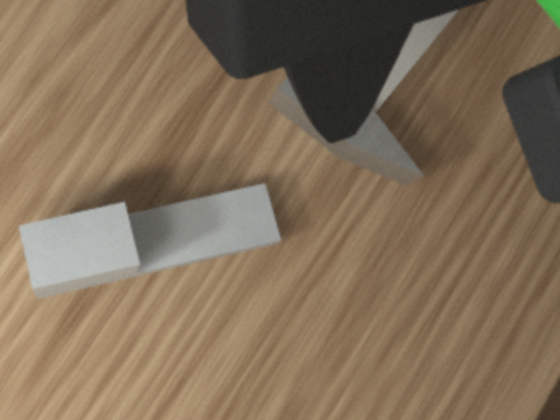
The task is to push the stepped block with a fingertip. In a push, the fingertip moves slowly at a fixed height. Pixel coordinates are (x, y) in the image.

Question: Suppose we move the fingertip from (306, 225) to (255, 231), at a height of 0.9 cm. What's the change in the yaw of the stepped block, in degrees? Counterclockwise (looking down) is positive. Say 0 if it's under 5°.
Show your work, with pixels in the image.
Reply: In the image, it goes mostly left.
The center of mass is at (116, 245).
The push's line passes through the center of mass.
Pushing left, through the center of mass, slides it with almost no turn.
Answer: 0
